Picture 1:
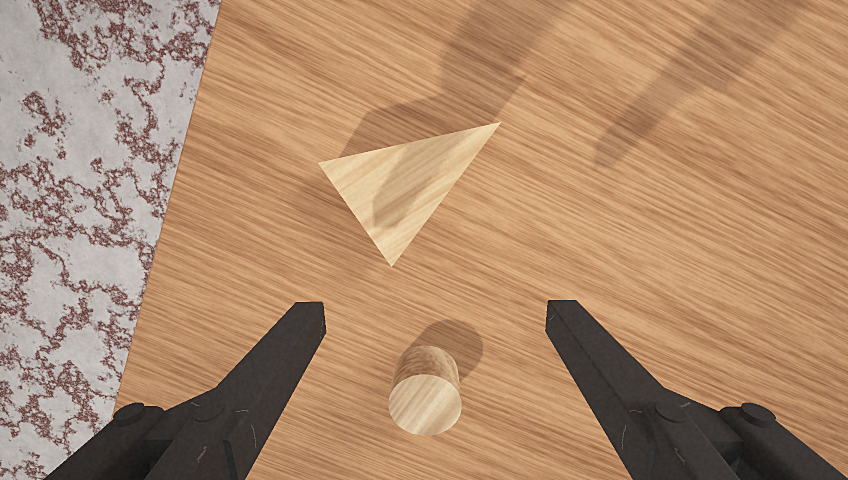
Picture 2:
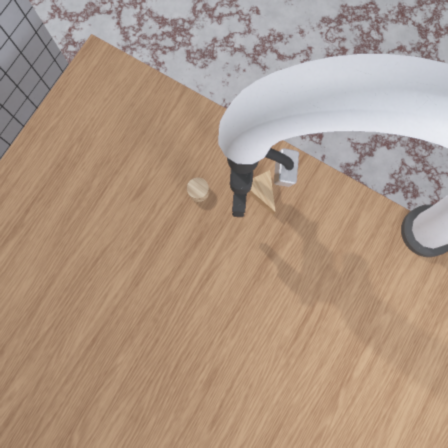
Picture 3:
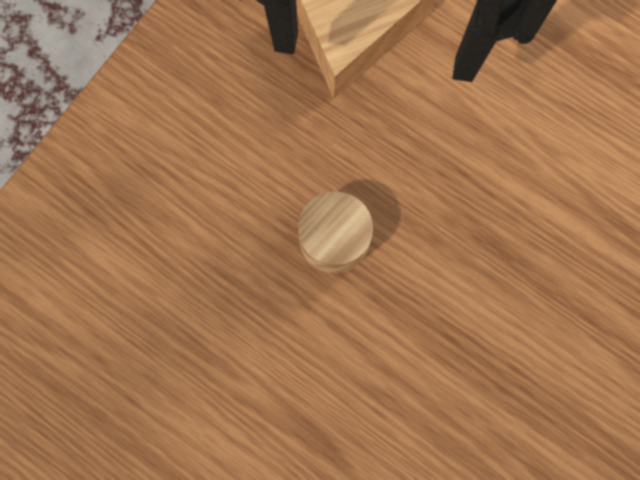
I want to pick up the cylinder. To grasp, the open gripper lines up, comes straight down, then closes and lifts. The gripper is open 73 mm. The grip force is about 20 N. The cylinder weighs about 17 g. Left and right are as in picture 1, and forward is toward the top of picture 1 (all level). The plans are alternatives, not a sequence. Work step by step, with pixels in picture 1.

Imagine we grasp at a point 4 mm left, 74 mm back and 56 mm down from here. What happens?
Open fingertips: (357, 391) and (493, 391)
Their height above the table: 14 mm
Way in: clear.
The fingers overlap it by 12 mm from their tips.
Width at the pads: 36 mm
Once gripped, the pads press on it head-on.
Weight: about 17 g
Center of mass: (425, 388), 1 mm horizontally from the middle of where it's gripped
The pads can hold that.
Answer: It's held firmly, and lifts cleanly.

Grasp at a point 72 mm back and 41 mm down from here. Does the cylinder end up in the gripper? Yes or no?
Open fingertips: (360, 408) and (507, 408)
Their height above the table: 29 mm
Way in: clear.
Between the pads: nothing. They close 4 mm short of it.
Answer: No

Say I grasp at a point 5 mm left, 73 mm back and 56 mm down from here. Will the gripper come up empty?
Open fingertips: (355, 389) and (491, 389)
Their height above the table: 14 mm
Way in: clear.
The fingers overlap it by 11 mm from their tips.
Width at the pads: 36 mm
Once gripped, the pads press on it head-on.
Weight: about 17 g
Center of mass: (425, 388), 1 mm horizontally from the middle of where it's gripped
The pads can hold that.
Answer: No.

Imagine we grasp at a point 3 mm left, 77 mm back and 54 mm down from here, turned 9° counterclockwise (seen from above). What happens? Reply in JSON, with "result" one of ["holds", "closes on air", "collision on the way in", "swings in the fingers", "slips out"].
Open fingertips: (360, 406) and (495, 388)
Their height above the table: 15 mm
Way in: clear.
The fingers overlap it by 10 mm from their tips.
Width at the pads: 36 mm
Once gripped, the pads press on it head-on.
Weight: about 17 g
Center of mass: (425, 388), 3 mm horizontally from the middle of where it's gripped
The pads can hold that.
Answer: {"result": "holds"}

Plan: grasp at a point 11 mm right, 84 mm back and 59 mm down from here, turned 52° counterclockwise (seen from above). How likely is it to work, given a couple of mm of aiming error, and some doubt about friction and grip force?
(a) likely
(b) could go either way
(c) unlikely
Open fingertips: (413, 445) and (495, 358)
Their height above the table: 11 mm
Way in: clear.
The fingers overlap it by 14 mm from their tips.
They meet a corner or a slope.
That's too steep for friction to hold.
Answer: c

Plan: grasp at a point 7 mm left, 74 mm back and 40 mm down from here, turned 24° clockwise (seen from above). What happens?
Open fingertips: (348, 388) and (485, 437)
Their height above the table: 30 mm
Way in: clear.
Between the pads: nothing. They close 5 mm short of it.
Answer: The fingers miss it, and close on air.

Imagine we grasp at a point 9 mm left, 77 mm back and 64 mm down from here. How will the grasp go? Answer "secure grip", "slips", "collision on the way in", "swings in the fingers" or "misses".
Open fingertips: (352, 386) and (482, 386)
Their height above the table: 6 mm
Way in: clear.
The fingers overlap it by 19 mm from their tips.
Width at the pads: 36 mm
Once gripped, the pads press on it head-on.
Weight: about 17 g
Center of mass: (425, 388), 4 mm horizontally from the middle of where it's gripped
The pads can hold that.
Answer: secure grip
